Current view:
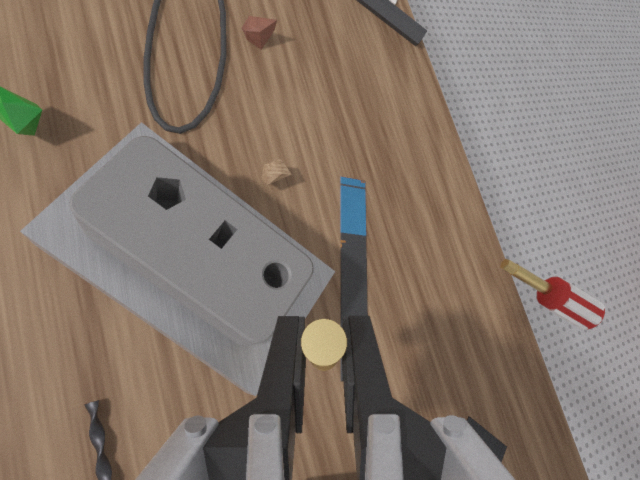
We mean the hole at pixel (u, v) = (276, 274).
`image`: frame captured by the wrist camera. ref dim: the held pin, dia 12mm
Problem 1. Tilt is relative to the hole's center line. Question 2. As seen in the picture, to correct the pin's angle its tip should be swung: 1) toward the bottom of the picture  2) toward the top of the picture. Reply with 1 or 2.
2
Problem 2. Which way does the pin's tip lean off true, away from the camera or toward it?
Away
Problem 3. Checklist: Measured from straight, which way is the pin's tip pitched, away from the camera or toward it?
The tip is pitched 19° away from the camera.
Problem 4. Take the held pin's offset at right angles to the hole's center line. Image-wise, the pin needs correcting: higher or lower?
Higher
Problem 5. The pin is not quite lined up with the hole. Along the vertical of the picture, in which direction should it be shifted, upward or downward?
Upward
